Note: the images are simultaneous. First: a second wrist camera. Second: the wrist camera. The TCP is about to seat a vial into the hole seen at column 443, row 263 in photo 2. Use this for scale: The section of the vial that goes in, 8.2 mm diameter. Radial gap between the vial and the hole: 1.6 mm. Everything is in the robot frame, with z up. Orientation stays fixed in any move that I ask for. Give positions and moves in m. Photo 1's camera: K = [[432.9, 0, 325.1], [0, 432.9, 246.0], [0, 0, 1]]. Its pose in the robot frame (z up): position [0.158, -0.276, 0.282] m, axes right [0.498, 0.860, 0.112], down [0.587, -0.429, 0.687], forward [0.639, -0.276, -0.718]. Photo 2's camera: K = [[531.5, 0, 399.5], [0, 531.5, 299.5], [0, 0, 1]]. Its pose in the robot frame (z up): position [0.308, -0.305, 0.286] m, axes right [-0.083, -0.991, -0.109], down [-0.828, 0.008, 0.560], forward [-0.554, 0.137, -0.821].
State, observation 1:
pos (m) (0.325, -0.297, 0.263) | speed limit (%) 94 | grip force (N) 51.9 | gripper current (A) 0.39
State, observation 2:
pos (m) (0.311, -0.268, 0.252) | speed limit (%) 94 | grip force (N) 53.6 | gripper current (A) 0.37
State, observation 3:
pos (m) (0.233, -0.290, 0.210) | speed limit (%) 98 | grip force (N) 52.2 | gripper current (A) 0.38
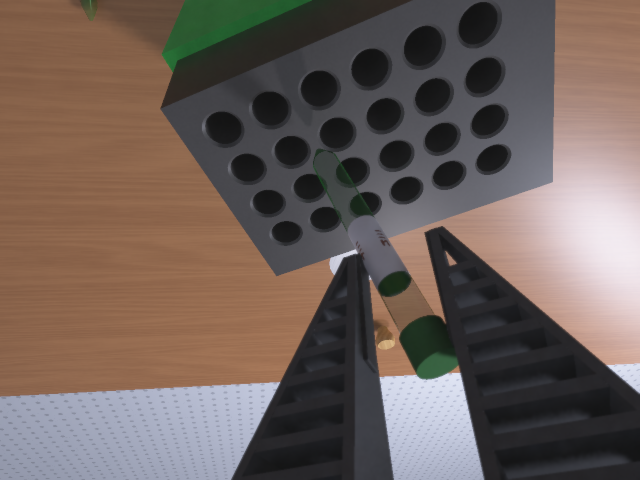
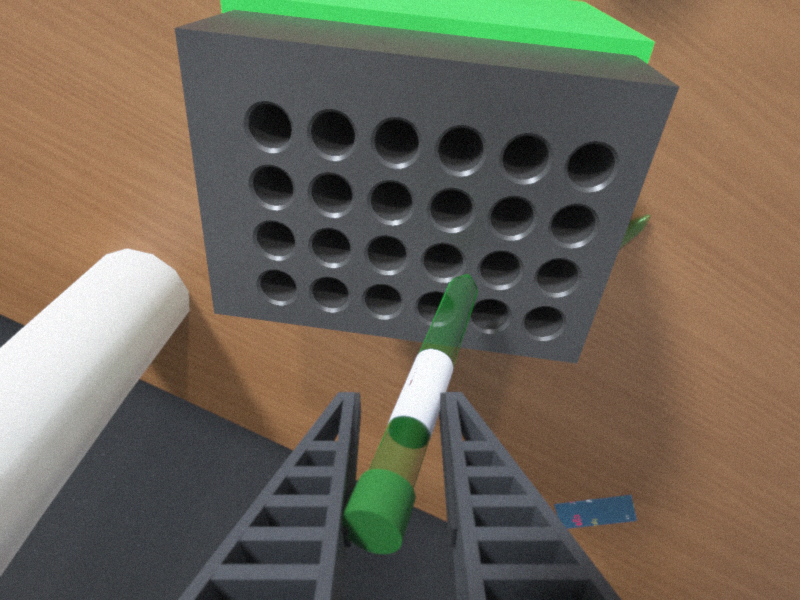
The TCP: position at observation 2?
(0.311, -0.268, 0.252)
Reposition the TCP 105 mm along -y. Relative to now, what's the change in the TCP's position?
(0.000, -0.105, 0.000)
